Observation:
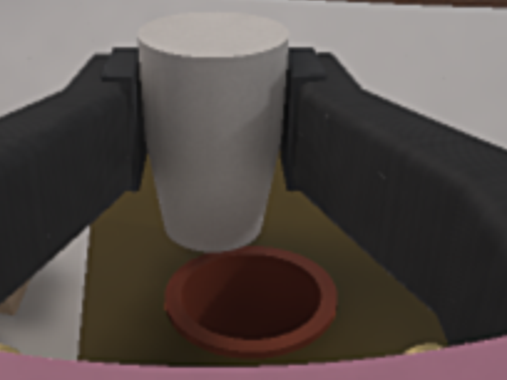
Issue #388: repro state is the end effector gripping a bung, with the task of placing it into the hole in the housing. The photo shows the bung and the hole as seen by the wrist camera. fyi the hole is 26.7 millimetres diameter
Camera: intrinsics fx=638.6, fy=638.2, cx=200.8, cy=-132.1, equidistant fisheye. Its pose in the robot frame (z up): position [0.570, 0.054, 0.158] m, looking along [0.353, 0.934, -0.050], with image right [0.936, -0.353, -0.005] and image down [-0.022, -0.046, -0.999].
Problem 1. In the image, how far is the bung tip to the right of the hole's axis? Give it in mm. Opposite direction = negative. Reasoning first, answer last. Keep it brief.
Tip at (213, 224), hole at (251, 293)
Gap along the axis ≈ 7.0 mm
Pushed straight in, it lands at (212, 250)
Its miss has a component of 39.3 px to the left
Scale that way ≈ 5.02 px/mm
Offset = 39.3 / 5.02 = 7.8 mm
=> -7.8

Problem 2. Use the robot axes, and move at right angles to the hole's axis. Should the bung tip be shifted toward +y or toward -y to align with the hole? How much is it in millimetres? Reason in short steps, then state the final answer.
Move to the right ≈ 7.8 mm, along [0.92, -0.40, 0.00]
Move further from the camera ≈ -14.7 mm, along [0.40, 0.92, 0.00]
y: 7.8 × -0.4 + -14.7 × 0.92 = -16.6 mm
=> -y, 16.6 mm

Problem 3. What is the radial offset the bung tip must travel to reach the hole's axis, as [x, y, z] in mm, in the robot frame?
[1.3, -16.6, 0.0]

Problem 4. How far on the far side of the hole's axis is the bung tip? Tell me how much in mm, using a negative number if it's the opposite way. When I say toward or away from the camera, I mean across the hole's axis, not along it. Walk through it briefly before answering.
Tip at (213, 224), hole at (251, 293)
Gap along the axis ≈ 7.0 mm
Pushed straight in, it lands at (212, 250)
Its miss has a component of 43.4 px further from the camera
Scale that way ≈ 2.96 px/mm
Offset = 43.4 / 2.96 = 14.7 mm
=> 14.7

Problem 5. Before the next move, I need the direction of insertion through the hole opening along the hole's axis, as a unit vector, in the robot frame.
[0.00, 0.00, -1.00]

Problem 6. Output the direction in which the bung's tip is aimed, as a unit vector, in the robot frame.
[0.00, 0.00, -1.00]

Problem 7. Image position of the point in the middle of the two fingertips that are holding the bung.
(213, 104)

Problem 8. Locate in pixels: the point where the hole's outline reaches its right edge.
(321, 292)

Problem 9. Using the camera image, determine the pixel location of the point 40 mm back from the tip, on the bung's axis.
(213, 46)

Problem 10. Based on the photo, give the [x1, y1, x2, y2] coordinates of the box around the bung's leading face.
[165, 199, 261, 251]

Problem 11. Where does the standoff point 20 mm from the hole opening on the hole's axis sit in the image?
(254, 212)

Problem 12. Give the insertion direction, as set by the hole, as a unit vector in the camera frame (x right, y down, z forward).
[0.00, 1.00, 0.05]

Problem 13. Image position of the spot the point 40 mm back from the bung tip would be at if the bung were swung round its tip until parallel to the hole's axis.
(213, 46)

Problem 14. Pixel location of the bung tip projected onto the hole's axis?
(252, 267)
